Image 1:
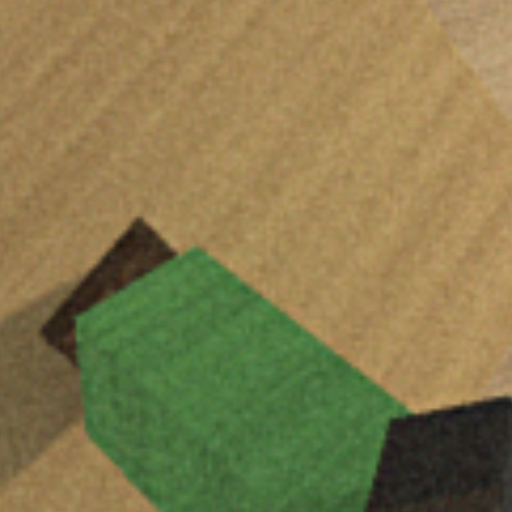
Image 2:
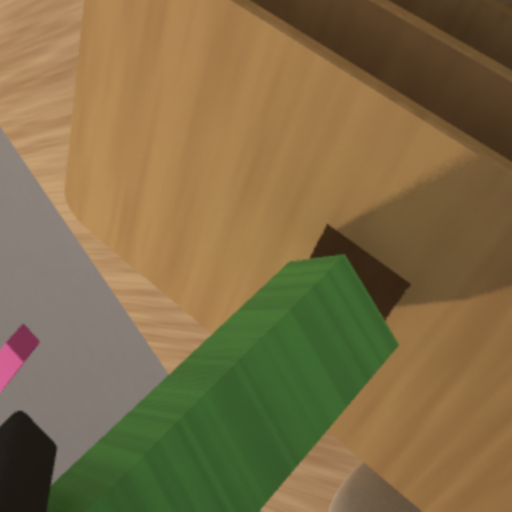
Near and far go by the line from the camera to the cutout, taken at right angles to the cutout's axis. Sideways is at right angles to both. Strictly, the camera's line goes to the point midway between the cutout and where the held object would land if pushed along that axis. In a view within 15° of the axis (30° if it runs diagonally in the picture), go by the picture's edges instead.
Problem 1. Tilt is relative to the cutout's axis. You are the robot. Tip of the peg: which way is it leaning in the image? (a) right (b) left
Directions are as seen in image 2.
a

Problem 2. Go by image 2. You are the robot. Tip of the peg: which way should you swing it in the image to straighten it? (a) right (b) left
b

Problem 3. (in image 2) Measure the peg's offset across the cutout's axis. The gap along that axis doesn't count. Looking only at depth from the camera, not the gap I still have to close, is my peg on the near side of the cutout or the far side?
It's on the near side.

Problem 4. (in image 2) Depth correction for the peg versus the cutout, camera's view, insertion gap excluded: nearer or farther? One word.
farther

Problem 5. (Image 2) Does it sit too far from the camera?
No.

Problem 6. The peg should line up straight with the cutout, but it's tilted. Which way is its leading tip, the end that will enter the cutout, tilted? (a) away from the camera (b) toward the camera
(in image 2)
a

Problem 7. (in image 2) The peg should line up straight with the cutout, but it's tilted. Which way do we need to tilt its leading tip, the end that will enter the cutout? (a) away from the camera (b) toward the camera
b

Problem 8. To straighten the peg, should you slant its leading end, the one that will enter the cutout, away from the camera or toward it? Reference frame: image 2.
toward

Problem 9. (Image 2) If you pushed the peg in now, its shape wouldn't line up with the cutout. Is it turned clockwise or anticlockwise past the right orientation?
It's turned clockwise past it.

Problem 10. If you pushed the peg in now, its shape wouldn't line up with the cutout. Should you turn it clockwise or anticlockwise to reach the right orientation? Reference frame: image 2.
Turn it anticlockwise.
